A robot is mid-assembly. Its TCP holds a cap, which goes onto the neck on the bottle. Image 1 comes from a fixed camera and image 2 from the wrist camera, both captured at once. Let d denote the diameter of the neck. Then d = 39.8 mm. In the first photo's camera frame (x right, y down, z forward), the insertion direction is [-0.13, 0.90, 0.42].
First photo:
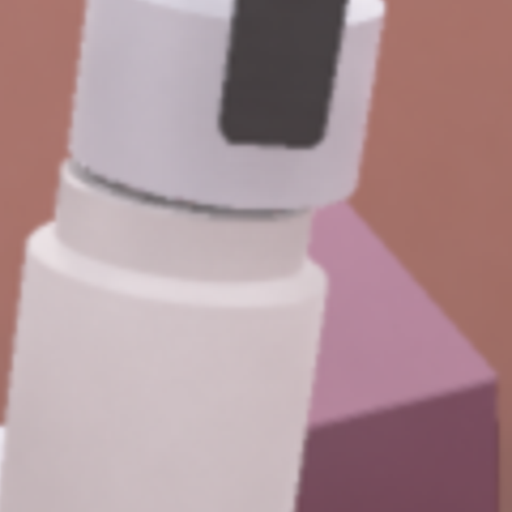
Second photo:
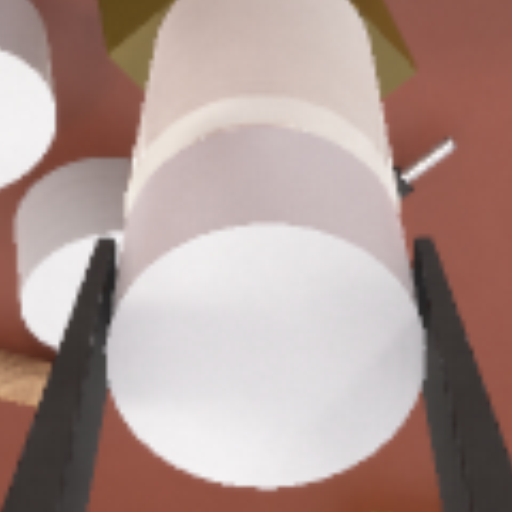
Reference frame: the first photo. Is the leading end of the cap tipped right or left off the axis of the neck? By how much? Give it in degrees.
0°
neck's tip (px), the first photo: (188, 180)
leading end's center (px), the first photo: (212, 166)
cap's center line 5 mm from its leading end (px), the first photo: (216, 135)
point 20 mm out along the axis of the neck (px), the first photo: (205, 53)
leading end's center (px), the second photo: (263, 250)
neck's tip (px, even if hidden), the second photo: (261, 259)
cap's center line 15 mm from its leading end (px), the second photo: (264, 305)
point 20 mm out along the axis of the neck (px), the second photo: (261, 335)
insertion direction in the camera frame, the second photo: [0.00, -0.38, 0.93]
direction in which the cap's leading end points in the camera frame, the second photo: [-0.02, -0.38, 0.93]
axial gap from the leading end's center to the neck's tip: 2.5 mm
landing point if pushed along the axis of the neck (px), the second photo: (263, 241)
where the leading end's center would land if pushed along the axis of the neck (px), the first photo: (210, 182)
